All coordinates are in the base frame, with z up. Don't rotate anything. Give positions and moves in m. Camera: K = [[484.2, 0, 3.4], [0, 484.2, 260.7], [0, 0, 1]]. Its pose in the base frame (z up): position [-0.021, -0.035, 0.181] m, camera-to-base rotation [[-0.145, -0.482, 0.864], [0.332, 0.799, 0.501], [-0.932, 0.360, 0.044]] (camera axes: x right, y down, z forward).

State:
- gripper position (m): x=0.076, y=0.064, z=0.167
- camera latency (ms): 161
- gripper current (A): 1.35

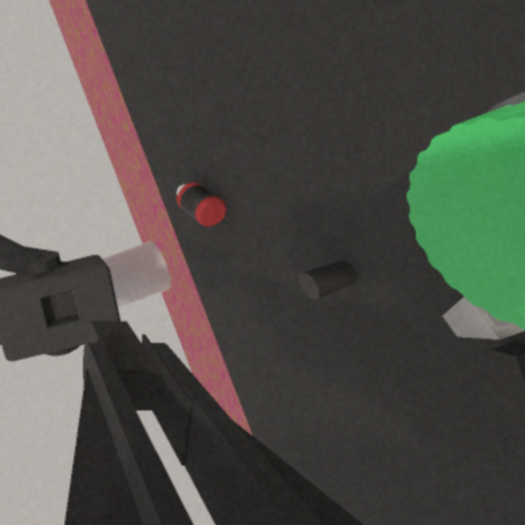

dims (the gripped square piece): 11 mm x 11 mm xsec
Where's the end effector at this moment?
x=0.076, y=0.064, z=0.167
